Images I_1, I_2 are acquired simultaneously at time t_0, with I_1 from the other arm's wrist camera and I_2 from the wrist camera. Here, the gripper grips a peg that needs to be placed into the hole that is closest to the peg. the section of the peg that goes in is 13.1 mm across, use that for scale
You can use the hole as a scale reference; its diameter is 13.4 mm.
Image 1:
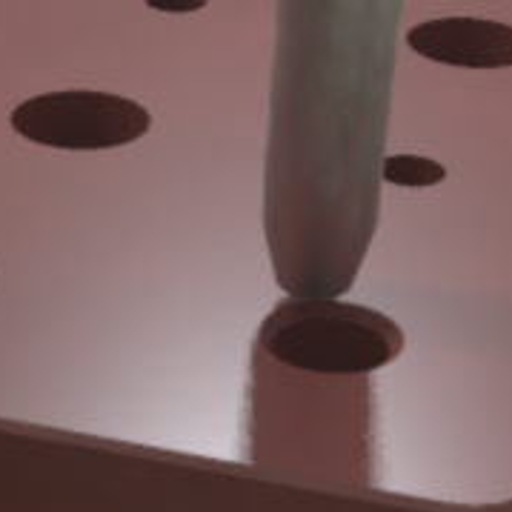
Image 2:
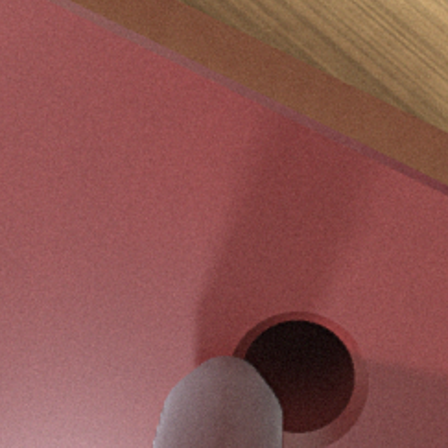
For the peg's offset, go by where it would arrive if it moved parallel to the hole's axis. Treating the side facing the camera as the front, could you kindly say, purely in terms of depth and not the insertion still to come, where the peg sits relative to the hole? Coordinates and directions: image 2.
Behind it
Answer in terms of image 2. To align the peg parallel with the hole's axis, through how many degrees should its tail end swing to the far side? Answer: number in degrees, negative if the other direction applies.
0.0
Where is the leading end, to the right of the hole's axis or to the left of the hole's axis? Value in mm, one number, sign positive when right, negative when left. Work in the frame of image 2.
-8.1
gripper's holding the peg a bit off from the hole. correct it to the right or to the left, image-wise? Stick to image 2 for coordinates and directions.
to the right
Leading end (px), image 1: (313, 280)
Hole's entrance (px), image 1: (331, 336)
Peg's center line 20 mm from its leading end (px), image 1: (328, 114)
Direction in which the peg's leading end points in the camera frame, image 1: [-0.03, 0.77, 0.64]
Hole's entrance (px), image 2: (297, 382)
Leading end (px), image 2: (225, 394)
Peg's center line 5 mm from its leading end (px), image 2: (223, 414)
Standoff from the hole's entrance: 2.5 mm
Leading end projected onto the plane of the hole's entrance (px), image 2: (227, 385)
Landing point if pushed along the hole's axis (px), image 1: (312, 300)
